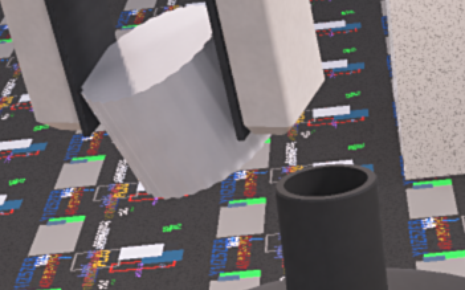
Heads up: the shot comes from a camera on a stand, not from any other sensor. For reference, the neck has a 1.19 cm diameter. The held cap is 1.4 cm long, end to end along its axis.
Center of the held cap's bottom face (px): (208, 148)
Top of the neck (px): (325, 181)
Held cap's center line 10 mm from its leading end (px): (166, 81)
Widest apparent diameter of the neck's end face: 103 px
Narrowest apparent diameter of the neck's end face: 35 px
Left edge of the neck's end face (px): (274, 187)
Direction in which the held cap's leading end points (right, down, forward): [0.49, 0.73, 0.48]
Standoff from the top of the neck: 4.9 mm
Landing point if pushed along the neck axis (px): (213, 187)
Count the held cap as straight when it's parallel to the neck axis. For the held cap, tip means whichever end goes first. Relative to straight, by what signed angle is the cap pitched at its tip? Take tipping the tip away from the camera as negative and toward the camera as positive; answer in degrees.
-10°
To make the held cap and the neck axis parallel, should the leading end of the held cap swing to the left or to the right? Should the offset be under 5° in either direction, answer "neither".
Left
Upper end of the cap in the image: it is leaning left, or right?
left
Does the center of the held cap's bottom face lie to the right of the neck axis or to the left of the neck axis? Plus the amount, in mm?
13.0 mm left
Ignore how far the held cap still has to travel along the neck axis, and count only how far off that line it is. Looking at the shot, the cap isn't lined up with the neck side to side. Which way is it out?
Left
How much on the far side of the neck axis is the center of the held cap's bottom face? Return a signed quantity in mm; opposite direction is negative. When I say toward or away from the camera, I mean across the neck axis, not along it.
2.4
